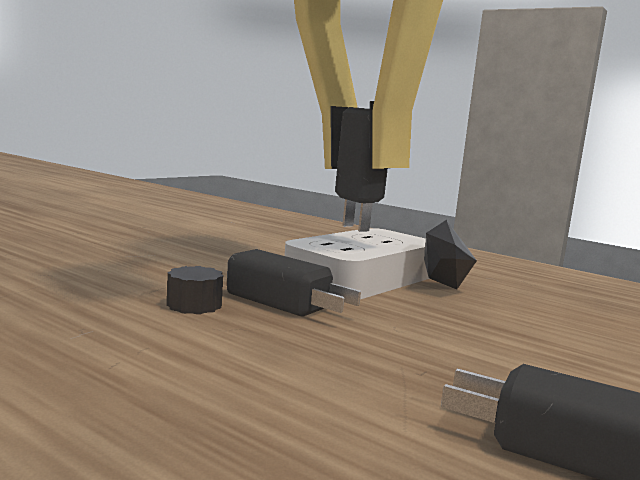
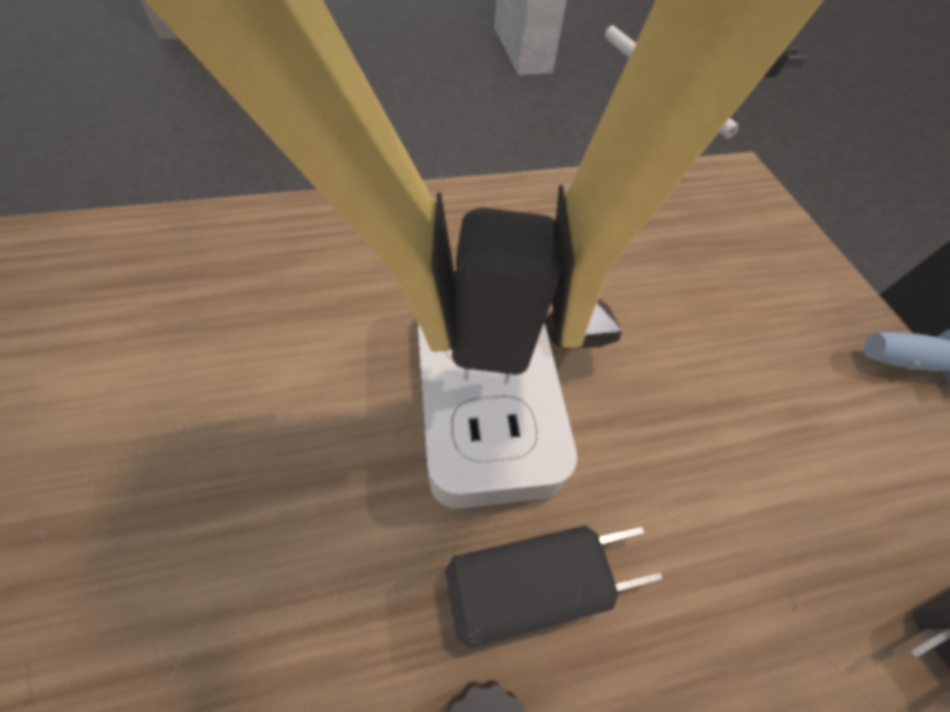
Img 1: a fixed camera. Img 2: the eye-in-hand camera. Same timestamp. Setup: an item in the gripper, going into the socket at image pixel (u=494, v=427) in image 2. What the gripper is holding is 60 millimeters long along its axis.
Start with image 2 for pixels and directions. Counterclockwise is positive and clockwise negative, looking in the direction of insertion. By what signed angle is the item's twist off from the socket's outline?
-13°

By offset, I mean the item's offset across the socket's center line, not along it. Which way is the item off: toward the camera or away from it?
Away from the camera, 14.4 mm.

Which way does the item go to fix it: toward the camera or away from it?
Toward the camera, 14.4 mm.

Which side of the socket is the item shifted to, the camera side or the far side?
The far side, 14.4 mm.

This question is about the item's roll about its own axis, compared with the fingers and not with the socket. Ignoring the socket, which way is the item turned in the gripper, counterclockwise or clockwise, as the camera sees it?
It's turned clockwise in the gripper.

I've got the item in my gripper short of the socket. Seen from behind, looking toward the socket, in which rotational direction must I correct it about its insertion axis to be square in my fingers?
Counter-clockwise

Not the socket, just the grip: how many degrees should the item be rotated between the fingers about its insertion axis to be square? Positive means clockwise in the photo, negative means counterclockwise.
-5°

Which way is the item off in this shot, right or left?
It's off to the left.

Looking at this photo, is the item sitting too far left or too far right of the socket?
It's sitting too far left.

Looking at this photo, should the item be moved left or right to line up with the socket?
It should be moved right.
